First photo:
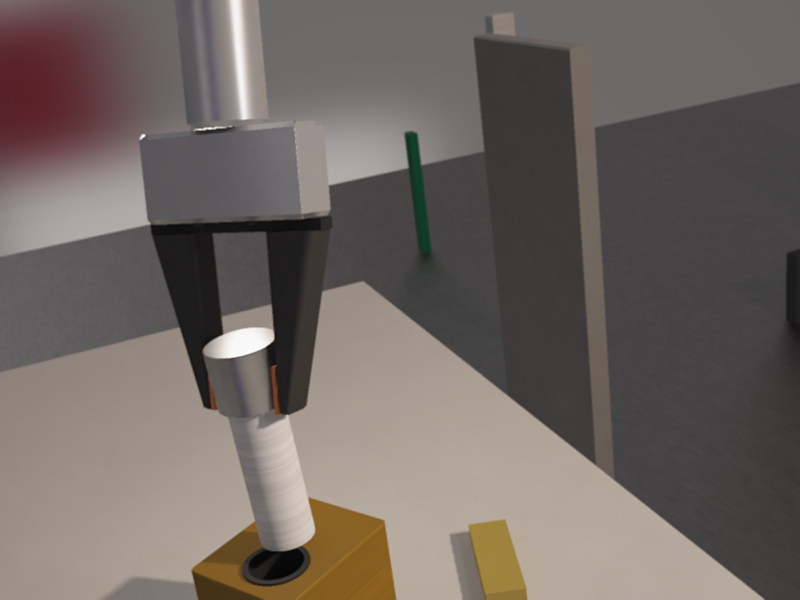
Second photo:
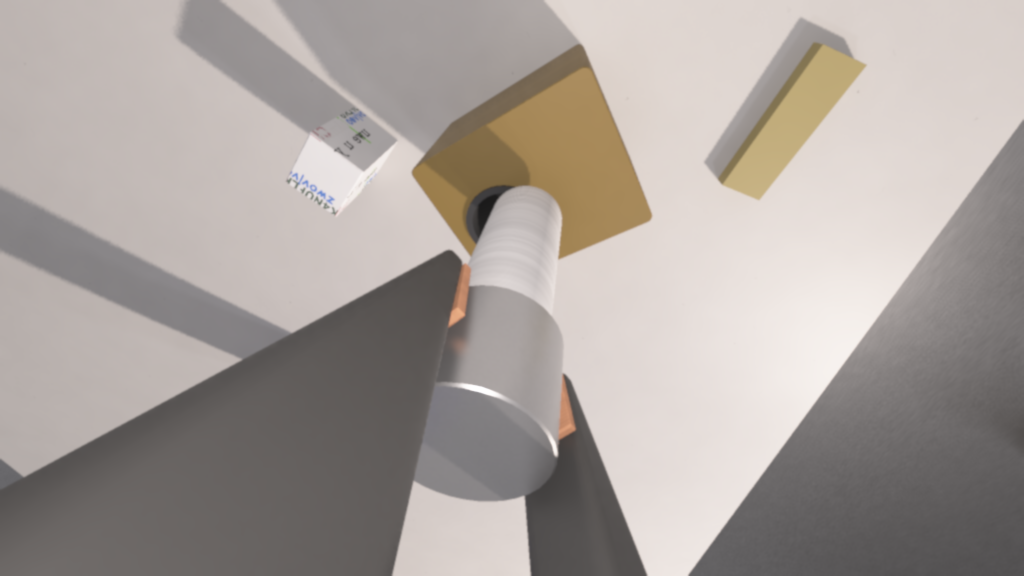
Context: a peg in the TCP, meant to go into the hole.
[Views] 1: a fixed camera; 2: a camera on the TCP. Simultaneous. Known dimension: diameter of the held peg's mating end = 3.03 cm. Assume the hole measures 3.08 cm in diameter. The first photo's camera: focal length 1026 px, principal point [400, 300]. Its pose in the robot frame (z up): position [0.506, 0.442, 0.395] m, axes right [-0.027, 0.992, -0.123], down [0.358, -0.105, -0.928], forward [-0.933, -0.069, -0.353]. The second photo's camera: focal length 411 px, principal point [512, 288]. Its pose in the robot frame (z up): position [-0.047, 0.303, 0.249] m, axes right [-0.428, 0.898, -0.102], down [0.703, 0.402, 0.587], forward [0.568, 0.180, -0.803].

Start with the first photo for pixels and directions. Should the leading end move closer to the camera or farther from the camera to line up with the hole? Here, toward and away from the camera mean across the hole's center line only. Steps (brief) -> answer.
The first photo: leading end at [287, 534], hole at [276, 562]
The second photo: leading end at [526, 219], hole at [505, 224]
Let g be the gap along the axis, d the offset away from the first photo's camera, and s the offset to the right in the first photo
s ≈ 9.0 mm
In the first photo it looks 13.0 mm out along the axis: 0.83 g + 0.55 d - 0.01 s = 13.0
In the second photo it looks -4.2 mm out along the axis: 0.47 g - 0.88 d - 0.02 s = -4.2
Solving: g = 9.4 mm, d = 9.6 mm
=> Closer
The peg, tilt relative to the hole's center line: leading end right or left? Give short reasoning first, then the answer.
Leading end at [287, 534]
50 mm back along its center line: [267, 454]
If it were straight, that would be at [272, 454]
The difference has a component of 4.7 px left
At about 1.91 px/mm, that's 4.7 / 1.91 = 2.5 mm
Its rear end leans asin(2.5 / 50) = 3° that way, so its leading end points right
=> Right
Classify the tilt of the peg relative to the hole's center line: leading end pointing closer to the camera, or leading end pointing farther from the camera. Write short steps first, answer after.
Leading end at [287, 534]
50 mm back along its center line: [267, 454]
If it were straight, that would be at [272, 454]
The difference has a component of 1.5 px farther from the camera
At about 0.89 px/mm, that's 1.5 / 0.89 = 1.7 mm
Its rear end leans asin(1.7 / 50) = 2° that way, so its leading end points closer to the camera
=> Closer
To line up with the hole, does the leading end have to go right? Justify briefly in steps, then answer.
Leading end at [287, 534], hole at [276, 562]
Gap along the axis ≈ 9.3 mm
Pushed straight in, it lands at [290, 549]
Its miss has a component of 16.8 px right
Scale that way ≈ 1.86 px/mm
Offset = 16.8 / 1.86 = 9.0 mm
=> No
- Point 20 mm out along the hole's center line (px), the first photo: [269, 531]
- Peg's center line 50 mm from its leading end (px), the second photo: [509, 281]
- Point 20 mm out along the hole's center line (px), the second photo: [499, 245]
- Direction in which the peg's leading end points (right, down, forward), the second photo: [0.14, -0.55, 0.82]
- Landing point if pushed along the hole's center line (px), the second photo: [528, 210]
